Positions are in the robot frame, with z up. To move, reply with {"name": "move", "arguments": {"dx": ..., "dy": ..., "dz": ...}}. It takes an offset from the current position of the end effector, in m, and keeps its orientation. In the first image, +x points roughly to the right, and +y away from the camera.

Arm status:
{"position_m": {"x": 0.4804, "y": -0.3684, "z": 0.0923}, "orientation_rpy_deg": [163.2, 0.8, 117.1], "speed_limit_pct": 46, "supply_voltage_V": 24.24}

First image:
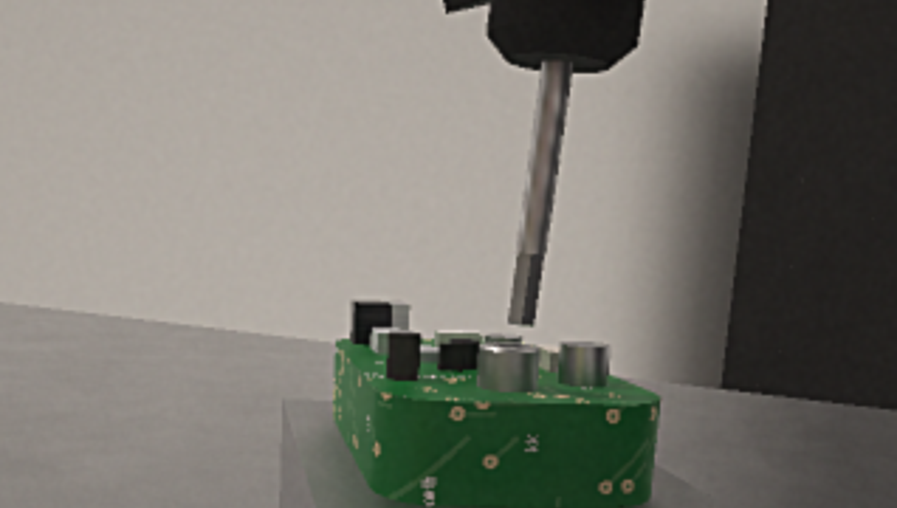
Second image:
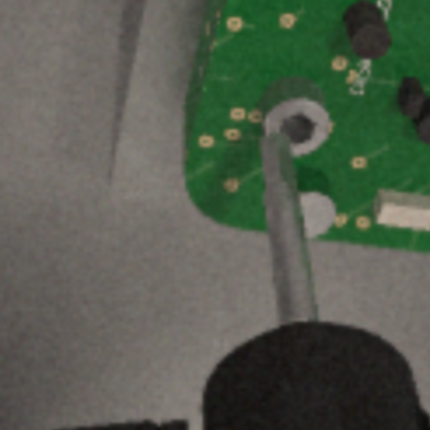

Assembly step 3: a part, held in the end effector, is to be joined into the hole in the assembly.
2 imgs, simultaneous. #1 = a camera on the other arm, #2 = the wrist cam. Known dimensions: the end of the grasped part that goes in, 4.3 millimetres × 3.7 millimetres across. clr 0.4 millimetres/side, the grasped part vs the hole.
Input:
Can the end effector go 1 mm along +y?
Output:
{"name": "move", "arguments": {"dx": 0.0000, "dy": 0.0010, "dz": 0.0000}}
